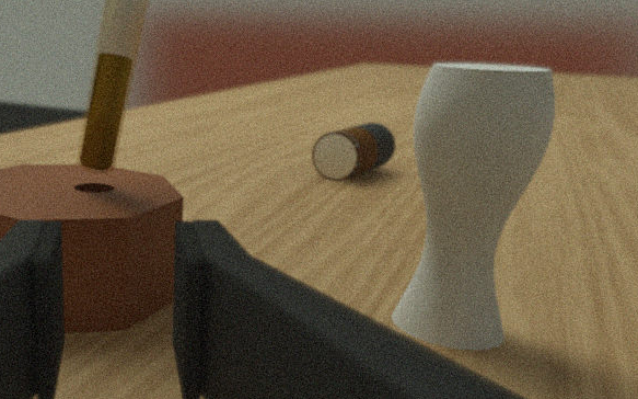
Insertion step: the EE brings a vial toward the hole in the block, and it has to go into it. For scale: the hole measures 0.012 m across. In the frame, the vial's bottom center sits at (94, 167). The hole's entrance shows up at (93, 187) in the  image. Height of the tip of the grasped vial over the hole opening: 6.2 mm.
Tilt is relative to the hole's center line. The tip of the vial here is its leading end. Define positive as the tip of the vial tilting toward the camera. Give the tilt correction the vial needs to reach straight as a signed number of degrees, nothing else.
7
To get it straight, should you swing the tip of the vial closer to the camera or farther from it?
closer
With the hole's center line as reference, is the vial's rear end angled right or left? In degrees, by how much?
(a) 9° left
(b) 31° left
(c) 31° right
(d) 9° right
d
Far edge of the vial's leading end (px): (95, 161)
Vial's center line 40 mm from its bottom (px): (120, 30)
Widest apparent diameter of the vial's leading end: 34 px
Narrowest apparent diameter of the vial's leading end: 11 px
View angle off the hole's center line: 76°
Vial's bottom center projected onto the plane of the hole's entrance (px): (94, 187)
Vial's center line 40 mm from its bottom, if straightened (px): (96, 26)
